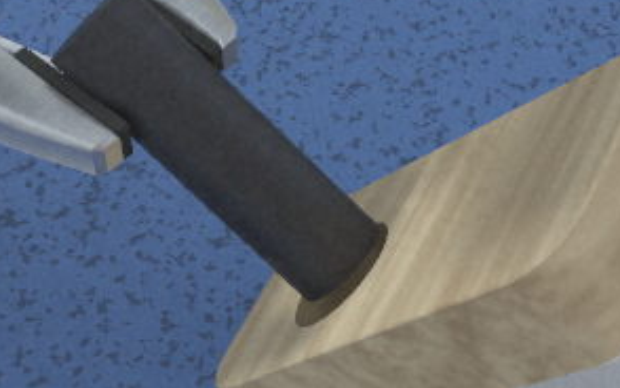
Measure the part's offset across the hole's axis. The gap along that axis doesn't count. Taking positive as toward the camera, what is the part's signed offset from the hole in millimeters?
-2.0 mm

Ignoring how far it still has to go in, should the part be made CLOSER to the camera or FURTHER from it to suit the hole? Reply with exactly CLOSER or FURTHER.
CLOSER

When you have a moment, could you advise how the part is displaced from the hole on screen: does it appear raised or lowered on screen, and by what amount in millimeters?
Raised, 1.6 mm

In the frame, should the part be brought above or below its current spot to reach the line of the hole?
Below

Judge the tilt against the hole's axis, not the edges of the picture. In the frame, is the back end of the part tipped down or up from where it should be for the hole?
up

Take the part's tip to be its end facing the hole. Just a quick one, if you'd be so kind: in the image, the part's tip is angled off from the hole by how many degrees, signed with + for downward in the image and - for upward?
+3°
